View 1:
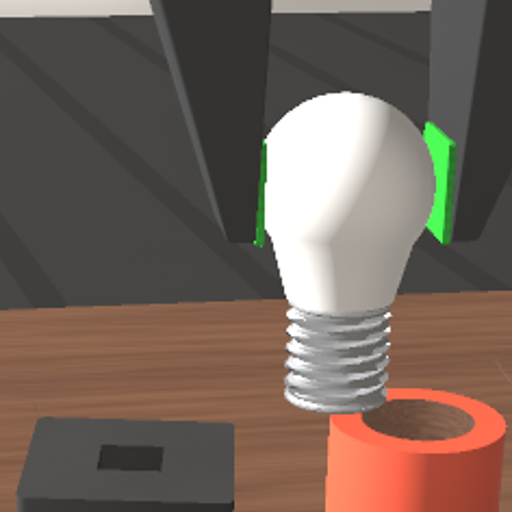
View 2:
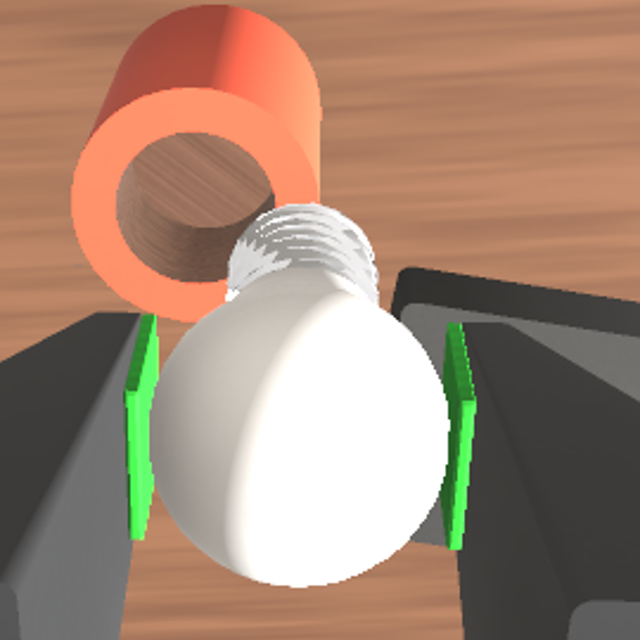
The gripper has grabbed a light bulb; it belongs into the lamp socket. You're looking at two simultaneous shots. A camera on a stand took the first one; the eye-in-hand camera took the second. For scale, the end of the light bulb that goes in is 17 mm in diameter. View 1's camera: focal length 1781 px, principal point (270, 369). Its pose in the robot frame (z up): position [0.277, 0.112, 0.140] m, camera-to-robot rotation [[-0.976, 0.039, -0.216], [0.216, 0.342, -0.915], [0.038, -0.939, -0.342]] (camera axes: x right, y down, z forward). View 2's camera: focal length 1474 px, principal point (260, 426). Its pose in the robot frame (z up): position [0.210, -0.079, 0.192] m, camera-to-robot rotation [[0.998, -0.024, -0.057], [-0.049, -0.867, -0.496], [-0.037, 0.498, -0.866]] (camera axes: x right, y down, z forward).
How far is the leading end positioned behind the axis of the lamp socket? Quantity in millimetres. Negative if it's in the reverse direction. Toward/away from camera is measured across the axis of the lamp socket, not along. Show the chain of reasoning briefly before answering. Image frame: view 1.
View 1: leading end at (335, 398), lamp socket at (417, 419)
View 2: leading end at (303, 268), lamp socket at (195, 209)
Let g be the gap along the axis, d the offset away from view 1's camera, and s the offset to the right in view 1
s ≈ -13.4 mm
In view 1 it looks 2.3 mm out along the axis: 0.93 g + 0.36 d + 0.01 s = 2.3
In view 2 it looks 3.9 mm out along the axis: 0.37 g + 0.93 d - 0.03 s = 3.9
Solving: g = 1.4 mm, d = 3.2 mm
So: 3.2
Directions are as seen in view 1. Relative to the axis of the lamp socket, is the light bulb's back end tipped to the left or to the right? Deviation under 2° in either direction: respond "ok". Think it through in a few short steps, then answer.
Leading end at (335, 398)
30 mm back along its center line: (343, 216)
If it were straight, that would be at (344, 218)
The difference has a component of 1.6 px to the left
At about 6.42 px/mm, that's 1.6 / 6.42 = 0.2 mm
Its back end leans asin(0.2 / 30) = 0° that way
So: ok
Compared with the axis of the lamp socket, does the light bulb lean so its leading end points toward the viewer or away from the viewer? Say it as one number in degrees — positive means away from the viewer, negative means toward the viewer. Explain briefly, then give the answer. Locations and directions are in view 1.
Leading end at (335, 398)
30 mm back along its center line: (343, 216)
If it were straight, that would be at (344, 218)
The difference has a component of 2.1 px away from the viewer
At about 1.68 px/mm, that's 2.1 / 1.68 = 1.2 mm
Its back end leans asin(1.2 / 30) = 2° that way, so its leading end points toward the viewer
So: -2
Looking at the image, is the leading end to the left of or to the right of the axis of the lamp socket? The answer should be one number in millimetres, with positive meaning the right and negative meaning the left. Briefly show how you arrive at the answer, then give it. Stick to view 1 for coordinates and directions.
Leading end at (335, 398), lamp socket at (417, 419)
Gap along the axis ≈ 1.4 mm
Pushed straight in, it lands at (334, 406)
Its miss has a component of 83.9 px to the left
Scale that way ≈ 6.24 px/mm
Offset = 83.9 / 6.24 = 13.4 mm
So: -13.4
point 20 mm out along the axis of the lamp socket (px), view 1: (426, 299)
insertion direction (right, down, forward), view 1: [-0.04, 0.94, 0.34]
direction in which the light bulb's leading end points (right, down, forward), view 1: [-0.03, 0.95, 0.30]
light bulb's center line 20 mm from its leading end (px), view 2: (300, 355)
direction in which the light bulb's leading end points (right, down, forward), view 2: [0.04, -0.53, 0.84]
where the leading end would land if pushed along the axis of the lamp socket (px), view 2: (303, 263)
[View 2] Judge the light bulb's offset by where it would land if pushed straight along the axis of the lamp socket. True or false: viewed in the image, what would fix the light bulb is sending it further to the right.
False
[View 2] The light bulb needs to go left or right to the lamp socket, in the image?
Left
